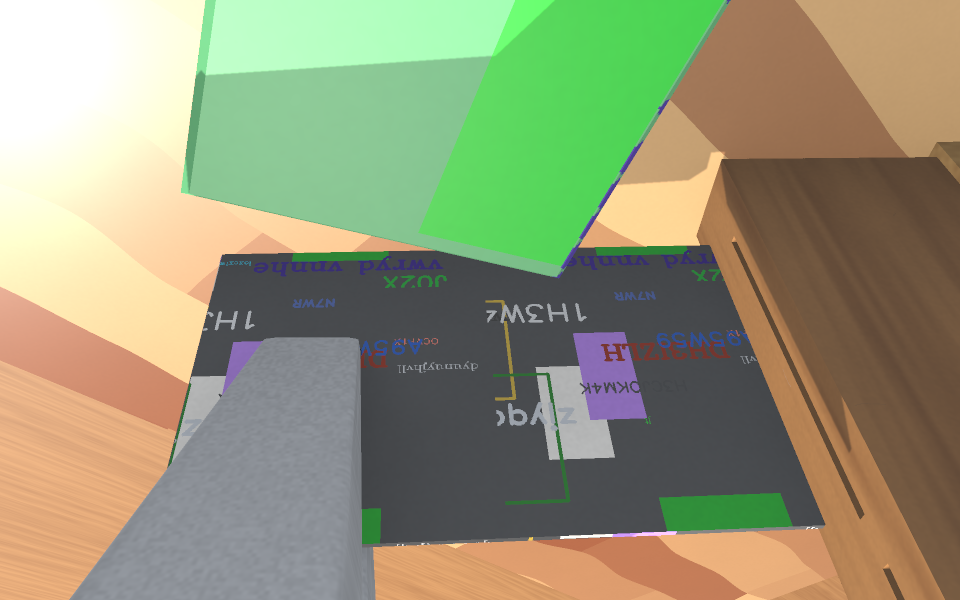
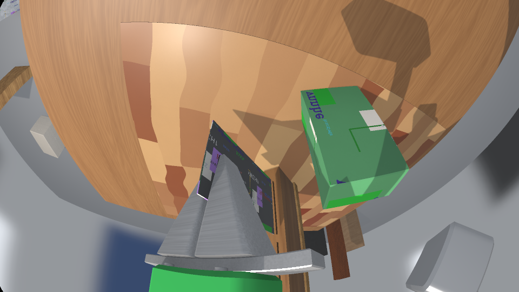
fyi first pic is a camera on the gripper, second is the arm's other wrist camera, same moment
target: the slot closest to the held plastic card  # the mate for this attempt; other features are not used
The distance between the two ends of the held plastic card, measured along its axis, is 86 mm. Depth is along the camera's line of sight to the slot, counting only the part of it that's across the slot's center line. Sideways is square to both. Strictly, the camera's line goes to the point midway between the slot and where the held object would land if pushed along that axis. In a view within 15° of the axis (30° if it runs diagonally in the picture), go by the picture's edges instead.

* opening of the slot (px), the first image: (787, 355)
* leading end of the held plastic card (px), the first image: (758, 364)
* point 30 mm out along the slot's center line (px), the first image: (596, 361)
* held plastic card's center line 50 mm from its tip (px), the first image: (434, 373)
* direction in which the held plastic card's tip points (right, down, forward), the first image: [1.00, -0.02, 0.06]
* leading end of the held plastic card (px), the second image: (272, 205)
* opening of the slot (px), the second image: (274, 205)
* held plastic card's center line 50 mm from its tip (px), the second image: (240, 180)
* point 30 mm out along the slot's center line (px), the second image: (259, 193)
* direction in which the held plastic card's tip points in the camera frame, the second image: [0.48, 0.57, 0.67]
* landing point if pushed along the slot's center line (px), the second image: (274, 206)
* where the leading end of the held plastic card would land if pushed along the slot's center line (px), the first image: (788, 363)

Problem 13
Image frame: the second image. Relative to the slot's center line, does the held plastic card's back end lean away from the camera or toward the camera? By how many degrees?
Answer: away, 1 deg

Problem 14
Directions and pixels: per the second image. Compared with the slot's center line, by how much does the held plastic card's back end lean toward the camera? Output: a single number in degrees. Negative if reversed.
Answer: -1
